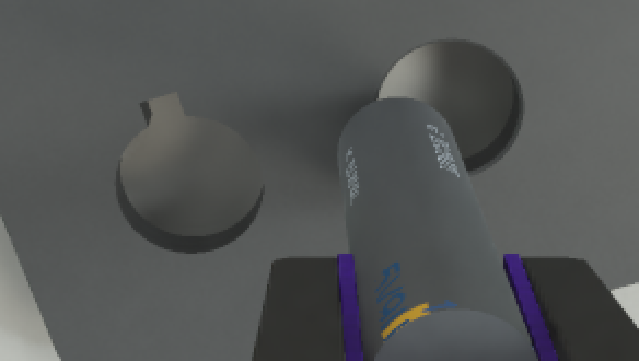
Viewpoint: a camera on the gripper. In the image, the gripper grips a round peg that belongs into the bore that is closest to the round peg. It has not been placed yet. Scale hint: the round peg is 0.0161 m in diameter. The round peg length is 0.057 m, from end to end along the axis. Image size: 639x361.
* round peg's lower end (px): (396,152)
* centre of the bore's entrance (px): (448,110)
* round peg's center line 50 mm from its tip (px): (444,348)
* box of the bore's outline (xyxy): [377, 42, 519, 176]
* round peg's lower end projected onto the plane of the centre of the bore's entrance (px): (394,145)
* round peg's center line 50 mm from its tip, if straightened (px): (440,348)
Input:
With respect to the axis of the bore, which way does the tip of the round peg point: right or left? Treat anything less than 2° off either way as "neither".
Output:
neither
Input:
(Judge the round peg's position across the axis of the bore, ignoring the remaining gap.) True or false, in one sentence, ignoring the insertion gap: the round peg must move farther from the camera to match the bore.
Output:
False, it must not move farther from the camera.
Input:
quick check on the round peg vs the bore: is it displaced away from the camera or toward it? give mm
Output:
away from the camera, 2.7 mm
